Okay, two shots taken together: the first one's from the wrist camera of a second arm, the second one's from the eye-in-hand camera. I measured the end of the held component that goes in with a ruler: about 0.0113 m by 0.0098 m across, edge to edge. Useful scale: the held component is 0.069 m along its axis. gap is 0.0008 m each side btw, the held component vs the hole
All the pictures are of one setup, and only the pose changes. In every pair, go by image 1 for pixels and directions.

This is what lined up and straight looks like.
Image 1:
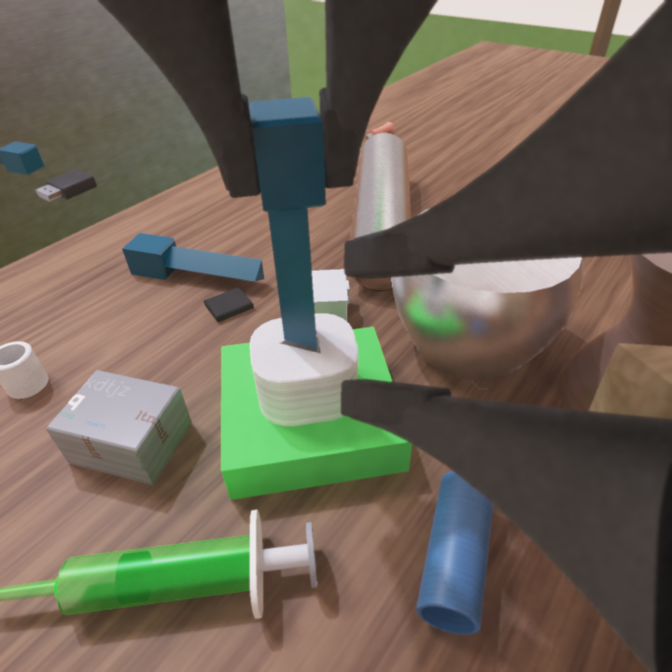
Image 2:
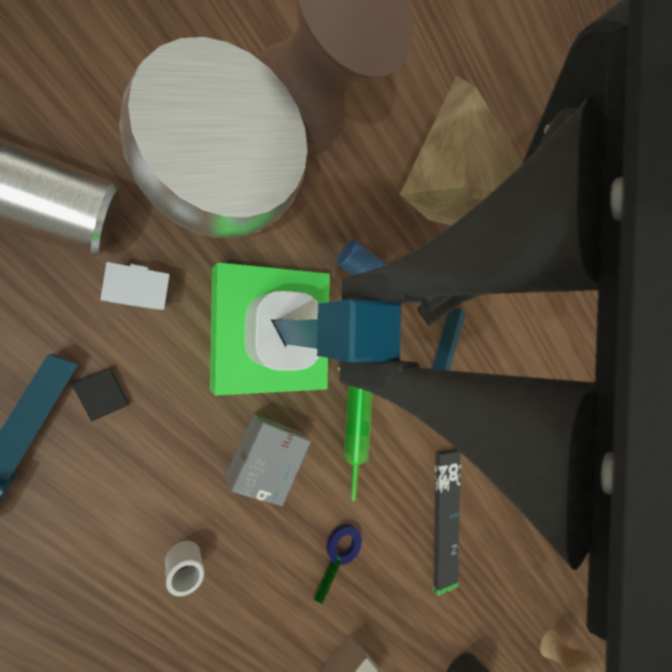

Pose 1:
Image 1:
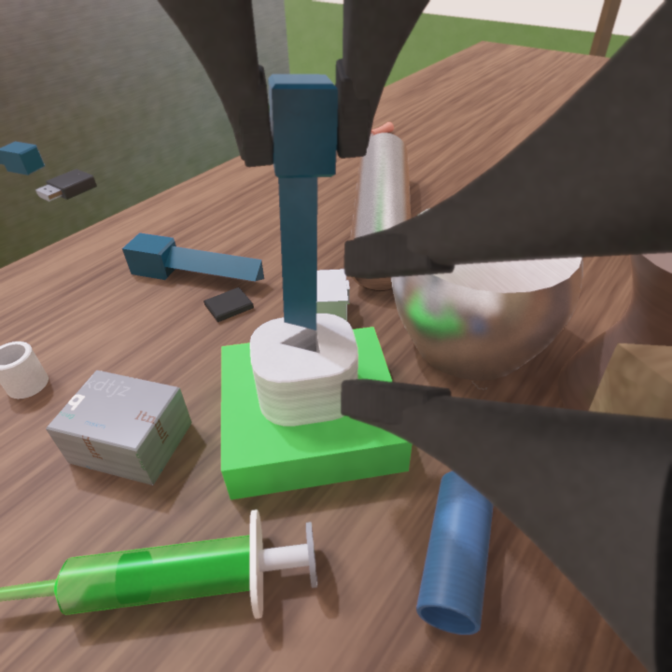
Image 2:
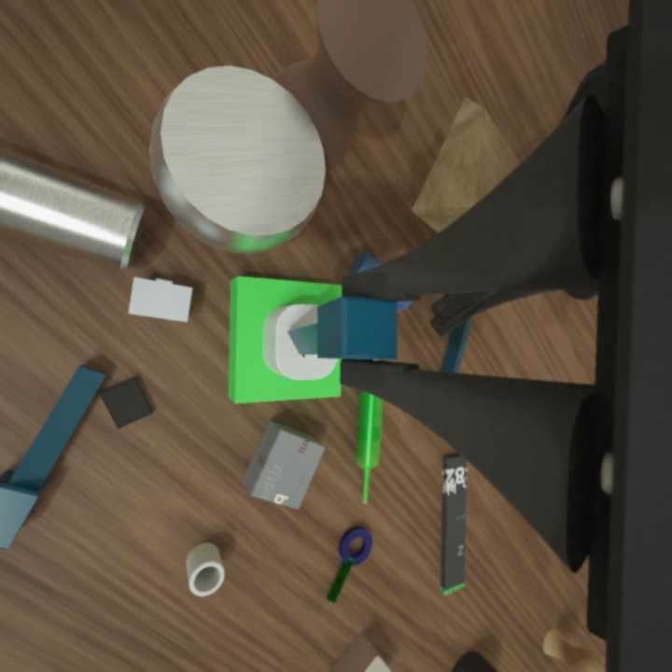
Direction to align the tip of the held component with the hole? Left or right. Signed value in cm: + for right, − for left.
-0.04

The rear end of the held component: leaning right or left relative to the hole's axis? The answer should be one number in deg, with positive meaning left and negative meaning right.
-4

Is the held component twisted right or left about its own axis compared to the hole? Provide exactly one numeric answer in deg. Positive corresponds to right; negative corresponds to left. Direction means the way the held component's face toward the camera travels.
-1

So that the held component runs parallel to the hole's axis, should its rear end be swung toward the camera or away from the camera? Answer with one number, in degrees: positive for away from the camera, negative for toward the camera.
-7

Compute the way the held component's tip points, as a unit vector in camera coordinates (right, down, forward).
[-0.03, 0.82, 0.58]

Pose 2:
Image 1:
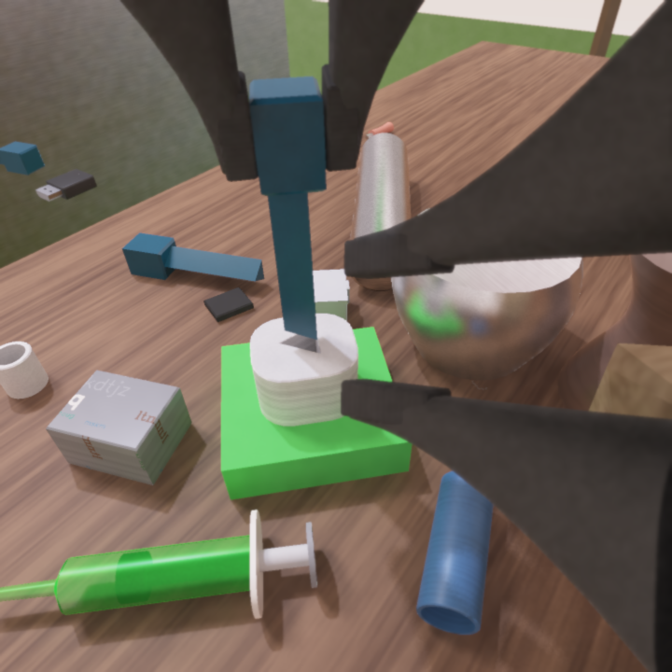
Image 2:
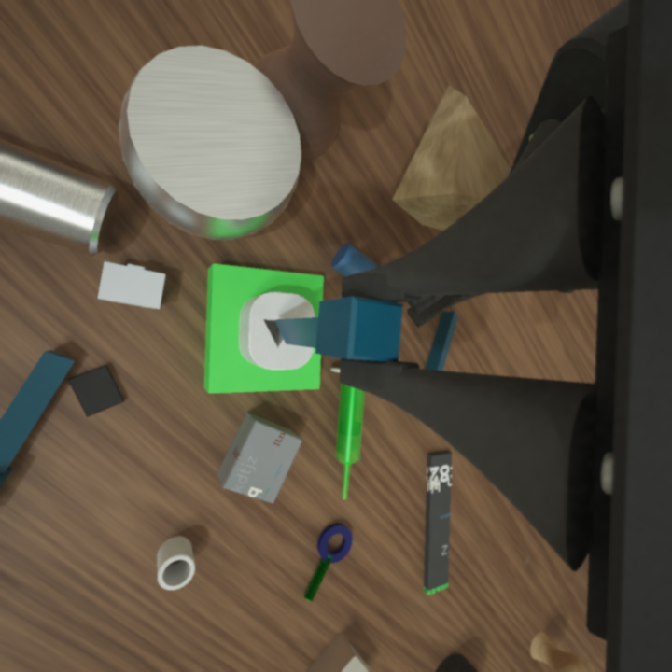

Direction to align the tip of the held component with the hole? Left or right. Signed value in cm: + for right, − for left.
-0.05

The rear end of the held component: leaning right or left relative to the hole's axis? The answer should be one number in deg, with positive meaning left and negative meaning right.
0

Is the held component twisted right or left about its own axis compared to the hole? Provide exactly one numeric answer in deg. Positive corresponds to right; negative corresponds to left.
-3

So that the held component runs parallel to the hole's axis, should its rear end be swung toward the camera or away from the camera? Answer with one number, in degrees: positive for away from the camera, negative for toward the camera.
0

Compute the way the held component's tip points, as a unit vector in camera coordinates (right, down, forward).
[0.03, 0.74, 0.67]

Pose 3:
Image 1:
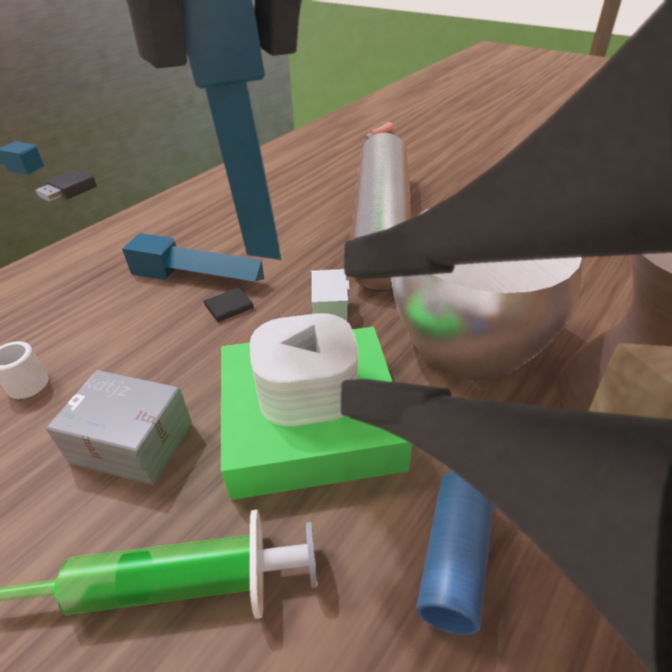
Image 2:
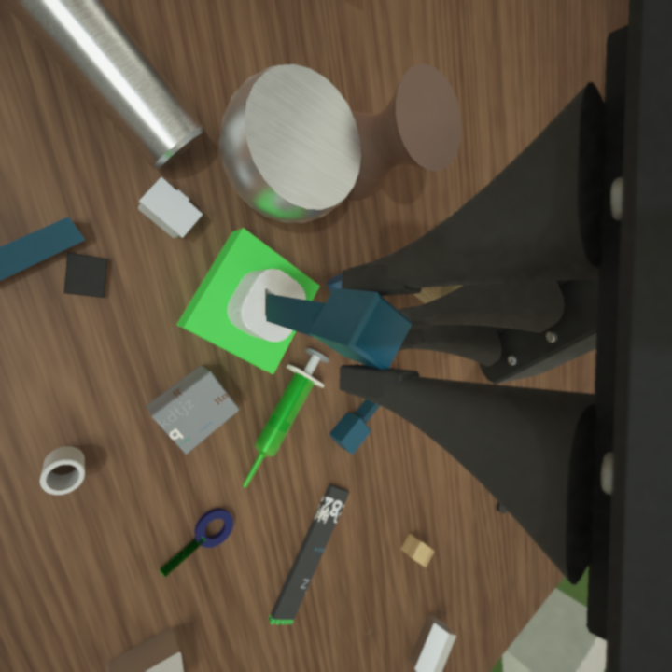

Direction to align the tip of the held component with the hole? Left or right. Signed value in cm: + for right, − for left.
0.79

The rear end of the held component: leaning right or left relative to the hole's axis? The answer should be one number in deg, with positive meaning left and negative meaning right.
4

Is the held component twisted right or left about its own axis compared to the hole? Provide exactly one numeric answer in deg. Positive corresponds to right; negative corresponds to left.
0

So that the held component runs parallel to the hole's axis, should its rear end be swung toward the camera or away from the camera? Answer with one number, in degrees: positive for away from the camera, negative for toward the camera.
0

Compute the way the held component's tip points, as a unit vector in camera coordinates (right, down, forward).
[0.09, 0.73, 0.68]

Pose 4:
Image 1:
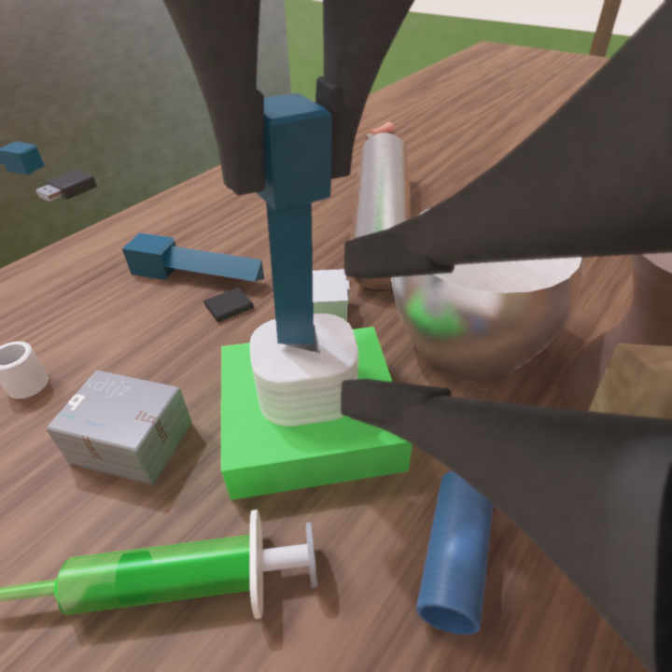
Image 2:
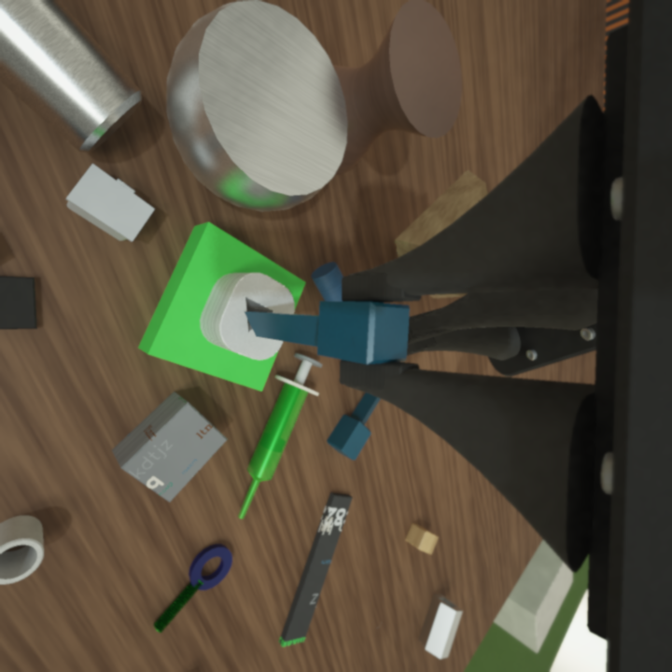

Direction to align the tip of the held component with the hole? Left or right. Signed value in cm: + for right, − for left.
0.27

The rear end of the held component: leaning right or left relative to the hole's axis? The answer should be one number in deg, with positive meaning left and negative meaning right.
-2

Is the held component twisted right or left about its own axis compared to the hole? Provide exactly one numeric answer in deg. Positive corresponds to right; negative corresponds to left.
22

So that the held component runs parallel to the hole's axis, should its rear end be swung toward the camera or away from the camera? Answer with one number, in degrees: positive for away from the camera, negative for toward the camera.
0

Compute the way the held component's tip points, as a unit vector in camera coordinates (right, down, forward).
[-0.02, 0.75, 0.66]
